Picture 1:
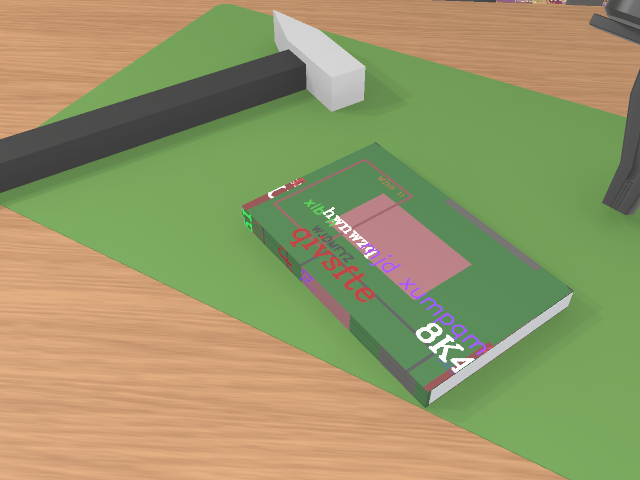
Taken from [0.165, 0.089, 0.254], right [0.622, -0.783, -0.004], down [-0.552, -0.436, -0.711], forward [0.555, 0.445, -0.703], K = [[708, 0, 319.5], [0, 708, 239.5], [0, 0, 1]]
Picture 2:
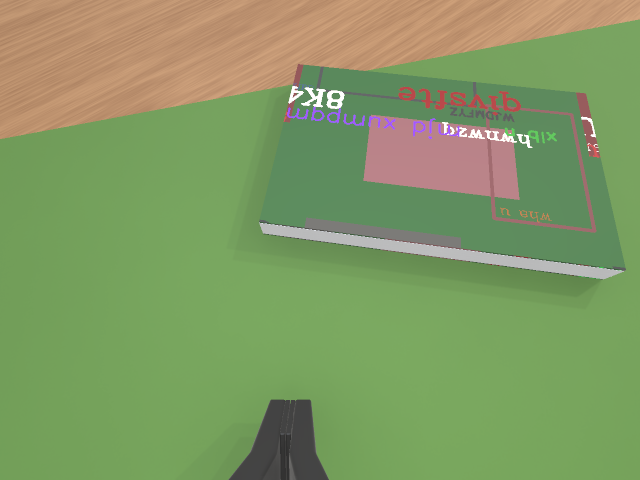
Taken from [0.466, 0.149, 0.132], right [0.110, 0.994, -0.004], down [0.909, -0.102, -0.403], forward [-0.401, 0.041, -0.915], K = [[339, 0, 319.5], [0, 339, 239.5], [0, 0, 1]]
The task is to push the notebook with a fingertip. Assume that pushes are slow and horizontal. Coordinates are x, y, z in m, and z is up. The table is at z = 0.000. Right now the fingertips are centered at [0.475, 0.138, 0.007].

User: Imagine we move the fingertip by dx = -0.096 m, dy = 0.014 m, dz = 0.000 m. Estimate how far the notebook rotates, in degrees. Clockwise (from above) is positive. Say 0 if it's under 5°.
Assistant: 19
